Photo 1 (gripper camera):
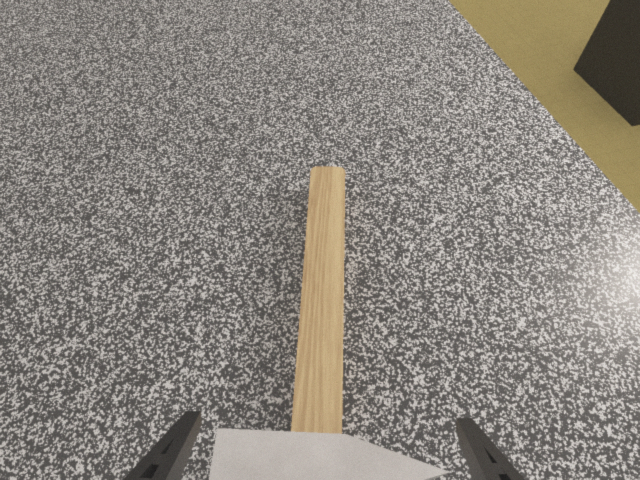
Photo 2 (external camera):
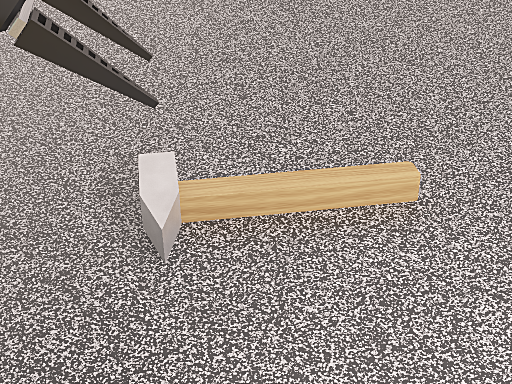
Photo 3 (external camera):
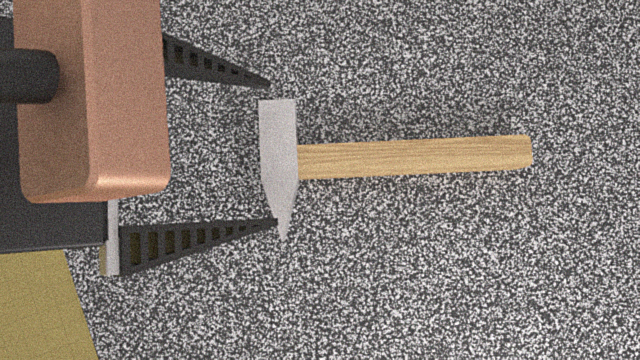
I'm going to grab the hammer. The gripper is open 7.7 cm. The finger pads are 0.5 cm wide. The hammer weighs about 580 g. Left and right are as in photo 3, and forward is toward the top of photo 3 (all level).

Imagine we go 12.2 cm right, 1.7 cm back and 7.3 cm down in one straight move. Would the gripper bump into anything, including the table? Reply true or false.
false
